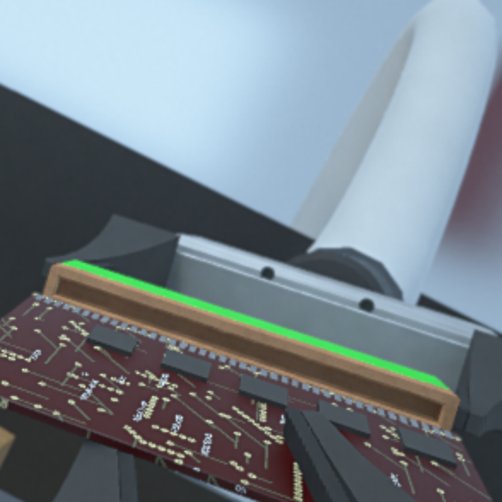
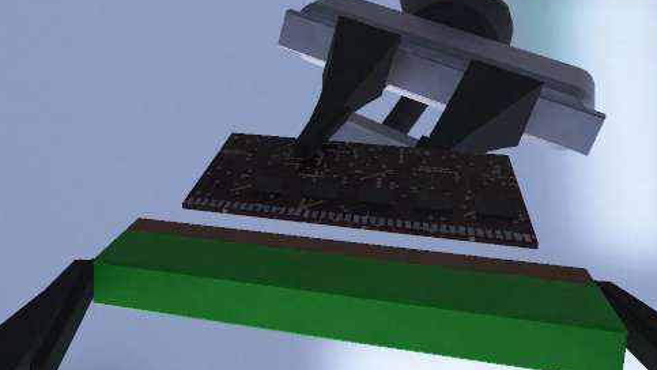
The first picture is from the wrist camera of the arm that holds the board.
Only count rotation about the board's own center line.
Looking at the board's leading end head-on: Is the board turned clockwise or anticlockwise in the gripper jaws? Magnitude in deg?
14° anticlockwise
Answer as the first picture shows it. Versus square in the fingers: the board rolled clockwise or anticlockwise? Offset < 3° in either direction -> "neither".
Clockwise
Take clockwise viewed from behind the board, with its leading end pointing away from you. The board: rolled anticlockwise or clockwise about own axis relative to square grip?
Clockwise
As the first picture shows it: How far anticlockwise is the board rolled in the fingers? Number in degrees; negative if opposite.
-14
